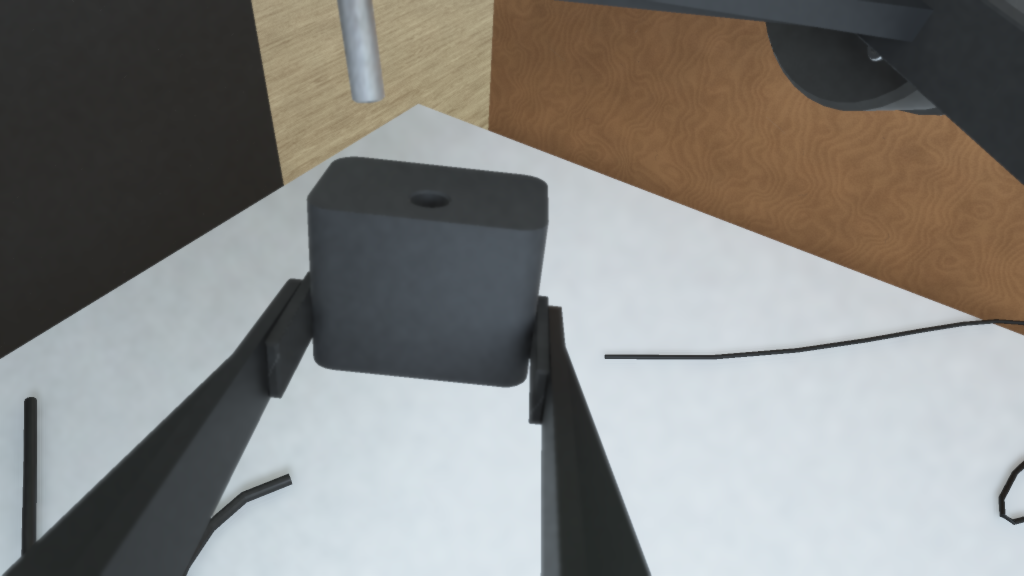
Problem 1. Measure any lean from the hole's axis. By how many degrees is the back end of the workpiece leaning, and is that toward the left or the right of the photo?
8°, toward the left.
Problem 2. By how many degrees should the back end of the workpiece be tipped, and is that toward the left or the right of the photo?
8°, toward the right.
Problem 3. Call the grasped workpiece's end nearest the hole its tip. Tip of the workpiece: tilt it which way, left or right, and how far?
8° to the left
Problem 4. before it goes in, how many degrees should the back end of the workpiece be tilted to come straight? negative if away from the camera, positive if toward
+3°
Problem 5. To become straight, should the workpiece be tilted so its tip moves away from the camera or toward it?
It should be tilted so its tip moves away from the camera.
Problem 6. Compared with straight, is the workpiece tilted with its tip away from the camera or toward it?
It's tilted with its tip toward the camera.
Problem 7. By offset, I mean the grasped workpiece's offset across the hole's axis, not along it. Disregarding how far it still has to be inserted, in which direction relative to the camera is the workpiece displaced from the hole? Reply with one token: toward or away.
away
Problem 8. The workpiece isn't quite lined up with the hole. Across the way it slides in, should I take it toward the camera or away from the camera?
toward
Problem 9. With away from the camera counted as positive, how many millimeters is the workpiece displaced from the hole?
15 mm
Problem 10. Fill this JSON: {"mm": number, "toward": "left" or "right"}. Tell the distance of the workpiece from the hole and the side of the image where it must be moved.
{"mm": 11, "toward": "right"}
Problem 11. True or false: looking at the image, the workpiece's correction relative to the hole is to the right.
True
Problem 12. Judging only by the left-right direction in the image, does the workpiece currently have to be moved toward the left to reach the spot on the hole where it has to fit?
No
